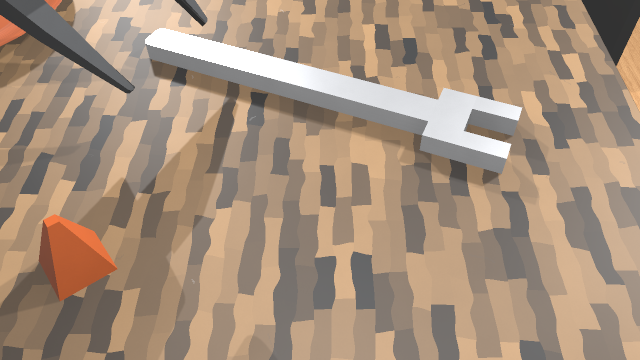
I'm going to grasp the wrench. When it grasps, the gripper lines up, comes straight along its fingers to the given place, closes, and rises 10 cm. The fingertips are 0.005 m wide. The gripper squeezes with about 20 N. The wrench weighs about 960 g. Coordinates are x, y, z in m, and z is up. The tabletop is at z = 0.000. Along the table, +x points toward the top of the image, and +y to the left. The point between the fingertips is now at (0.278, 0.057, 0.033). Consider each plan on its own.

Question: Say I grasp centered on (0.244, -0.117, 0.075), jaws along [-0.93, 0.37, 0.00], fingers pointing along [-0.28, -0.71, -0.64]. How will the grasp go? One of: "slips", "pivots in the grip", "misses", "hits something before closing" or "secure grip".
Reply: misses

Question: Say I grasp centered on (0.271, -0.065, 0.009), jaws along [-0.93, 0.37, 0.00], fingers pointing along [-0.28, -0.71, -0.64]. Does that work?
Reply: Yes.

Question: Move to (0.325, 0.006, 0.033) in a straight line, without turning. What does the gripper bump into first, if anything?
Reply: Nothing

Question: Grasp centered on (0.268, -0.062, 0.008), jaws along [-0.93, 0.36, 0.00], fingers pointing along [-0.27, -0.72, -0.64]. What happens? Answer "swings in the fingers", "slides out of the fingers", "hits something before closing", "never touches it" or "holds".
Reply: holds

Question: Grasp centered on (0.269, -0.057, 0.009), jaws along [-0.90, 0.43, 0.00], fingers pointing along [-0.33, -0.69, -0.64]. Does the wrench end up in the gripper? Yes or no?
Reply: Yes

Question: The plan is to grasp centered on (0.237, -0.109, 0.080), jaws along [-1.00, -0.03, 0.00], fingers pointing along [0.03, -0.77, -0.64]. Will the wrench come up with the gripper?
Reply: No.

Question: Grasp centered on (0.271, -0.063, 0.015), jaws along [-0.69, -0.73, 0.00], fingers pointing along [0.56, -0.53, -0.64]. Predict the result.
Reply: A finger hits the wrench on the way in.

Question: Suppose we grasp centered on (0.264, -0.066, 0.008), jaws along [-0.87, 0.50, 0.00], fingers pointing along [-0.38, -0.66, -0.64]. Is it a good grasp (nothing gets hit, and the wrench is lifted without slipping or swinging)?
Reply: Yes

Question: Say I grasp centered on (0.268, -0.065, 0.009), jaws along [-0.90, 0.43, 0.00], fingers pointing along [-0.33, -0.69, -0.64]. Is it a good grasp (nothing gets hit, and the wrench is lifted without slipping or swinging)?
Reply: Yes

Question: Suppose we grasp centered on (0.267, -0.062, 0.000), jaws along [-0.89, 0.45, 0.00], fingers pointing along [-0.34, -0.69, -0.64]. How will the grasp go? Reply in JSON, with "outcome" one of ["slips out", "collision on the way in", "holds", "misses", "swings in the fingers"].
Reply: {"outcome": "collision on the way in"}

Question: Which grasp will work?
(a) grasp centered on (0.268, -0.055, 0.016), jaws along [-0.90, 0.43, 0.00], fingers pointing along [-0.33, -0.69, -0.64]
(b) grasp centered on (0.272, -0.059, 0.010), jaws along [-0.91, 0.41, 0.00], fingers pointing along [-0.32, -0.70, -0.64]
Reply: (b)
